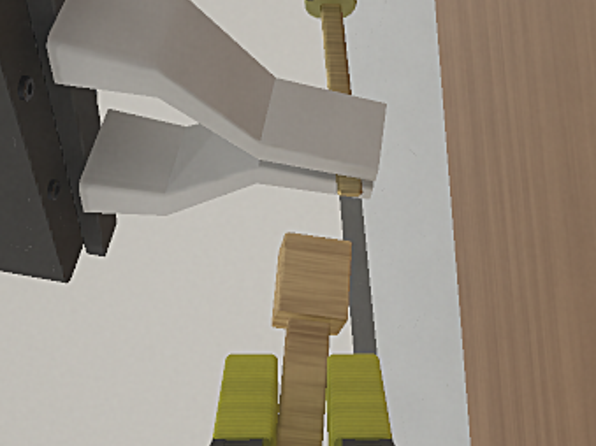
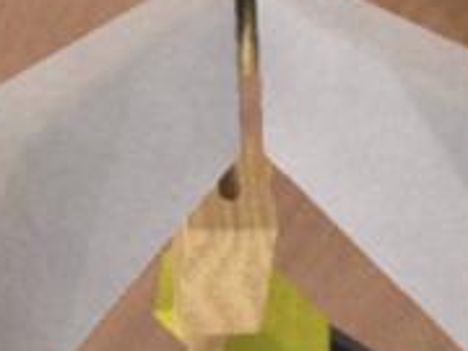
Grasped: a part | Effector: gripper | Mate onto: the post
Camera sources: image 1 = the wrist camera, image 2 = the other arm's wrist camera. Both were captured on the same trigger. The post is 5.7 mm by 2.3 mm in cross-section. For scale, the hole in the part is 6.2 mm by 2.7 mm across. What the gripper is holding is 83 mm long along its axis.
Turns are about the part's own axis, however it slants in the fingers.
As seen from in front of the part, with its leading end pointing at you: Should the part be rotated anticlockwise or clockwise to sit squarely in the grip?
Clockwise
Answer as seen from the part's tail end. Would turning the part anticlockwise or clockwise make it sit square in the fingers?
Anticlockwise
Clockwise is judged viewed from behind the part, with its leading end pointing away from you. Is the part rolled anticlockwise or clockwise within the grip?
Clockwise
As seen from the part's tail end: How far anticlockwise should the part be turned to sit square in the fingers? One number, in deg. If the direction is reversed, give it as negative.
10
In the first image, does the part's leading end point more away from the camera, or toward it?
Away
